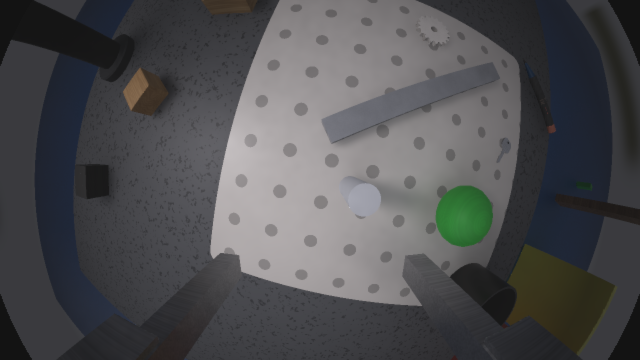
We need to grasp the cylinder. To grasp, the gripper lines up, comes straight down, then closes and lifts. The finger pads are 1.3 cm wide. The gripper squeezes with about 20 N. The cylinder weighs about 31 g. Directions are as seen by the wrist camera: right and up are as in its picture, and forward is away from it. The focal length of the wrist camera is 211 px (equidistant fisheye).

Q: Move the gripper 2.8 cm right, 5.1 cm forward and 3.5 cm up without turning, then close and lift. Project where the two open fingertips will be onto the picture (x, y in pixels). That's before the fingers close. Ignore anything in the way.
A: (298, 197) and (413, 196)

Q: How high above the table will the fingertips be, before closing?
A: 6.7 cm

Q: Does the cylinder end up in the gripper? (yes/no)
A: yes

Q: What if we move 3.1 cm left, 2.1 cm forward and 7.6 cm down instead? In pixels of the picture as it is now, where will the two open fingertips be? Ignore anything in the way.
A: (226, 332) and (340, 342)

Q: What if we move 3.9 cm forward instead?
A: (259, 244) and (383, 245)
